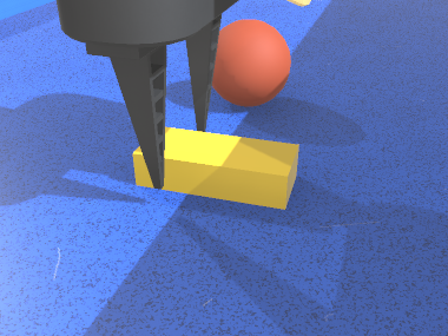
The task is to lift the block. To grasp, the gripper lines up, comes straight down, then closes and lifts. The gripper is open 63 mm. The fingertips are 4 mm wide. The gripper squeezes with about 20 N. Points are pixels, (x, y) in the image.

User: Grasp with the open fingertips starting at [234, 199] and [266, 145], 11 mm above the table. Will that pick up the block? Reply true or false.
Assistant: true
